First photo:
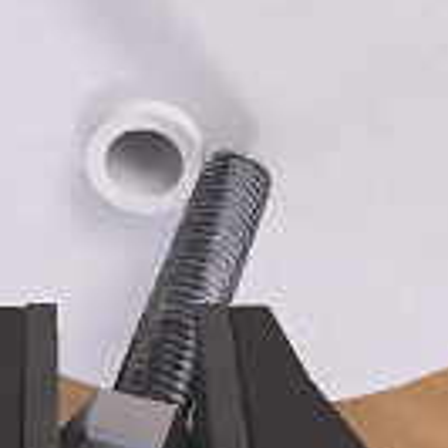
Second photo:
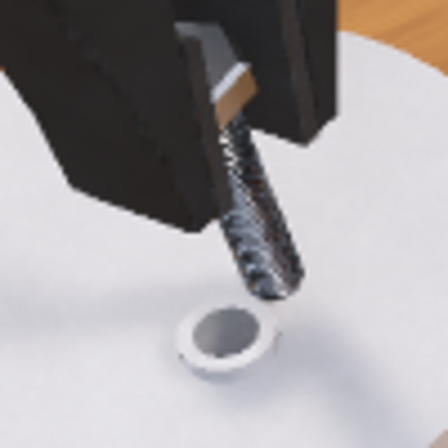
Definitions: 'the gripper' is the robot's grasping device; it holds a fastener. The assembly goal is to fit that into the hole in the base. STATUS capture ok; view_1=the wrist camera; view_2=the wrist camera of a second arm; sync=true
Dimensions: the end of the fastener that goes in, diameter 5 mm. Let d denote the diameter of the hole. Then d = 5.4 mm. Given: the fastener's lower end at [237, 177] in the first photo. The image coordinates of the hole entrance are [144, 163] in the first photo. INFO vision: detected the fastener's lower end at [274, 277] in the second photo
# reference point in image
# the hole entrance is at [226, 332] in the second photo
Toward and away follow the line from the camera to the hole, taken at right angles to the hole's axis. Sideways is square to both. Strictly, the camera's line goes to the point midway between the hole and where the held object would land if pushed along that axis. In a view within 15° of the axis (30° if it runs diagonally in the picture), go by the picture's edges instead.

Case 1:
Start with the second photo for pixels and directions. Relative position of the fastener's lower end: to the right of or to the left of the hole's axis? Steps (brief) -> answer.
Tip at [274, 277], hole at [226, 332]
Gap along the axis ≈ 0.6 mm
Pushed straight in, it lands at [276, 282]
Its miss has a component of 62.3 px right
Scale that way ≈ 12.67 px/mm
Offset = 62.3 / 12.67 = 4.9 mm
So: Right
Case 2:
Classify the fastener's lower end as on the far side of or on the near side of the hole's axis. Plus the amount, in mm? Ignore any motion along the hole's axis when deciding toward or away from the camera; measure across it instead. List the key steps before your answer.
The second photo: tip at [274, 277], hole at [226, 332]
The first photo: tip at [237, 177], hole at [144, 163]
Let g be the gap along the axis, d the offset away from the second photo's camera, and s the offset to the right in the second photo
s ≈ 4.9 mm
In the second photo it looks 3.2 mm out along the axis: 0.68 g + 0.73 d - 0.01 s = 3.2
In the first photo it looks -0.2 mm out along the axis: 0.53 g - 0.71 d + 0.47 s = -0.2
Solving: g = 0.6 mm, d = 3.9 mm
So: Far side, 3.9 mm
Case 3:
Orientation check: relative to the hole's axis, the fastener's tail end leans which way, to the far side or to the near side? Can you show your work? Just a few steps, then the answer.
Tip at [274, 277]
10 mm back along its center line: [247, 210]
If it were straight, that would be at [250, 192]
The difference has a component of 15.0 px to the near side
At about 8.96 px/mm, that's 15.0 / 8.96 = 1.7 mm
Its tail end leans asin(1.7 / 10) = 10° that way, so its tip points to the far side
So: Near side
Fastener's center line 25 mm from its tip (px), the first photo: [141, 429]
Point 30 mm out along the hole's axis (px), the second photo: [143, 63]
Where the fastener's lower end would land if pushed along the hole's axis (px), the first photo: [237, 173]
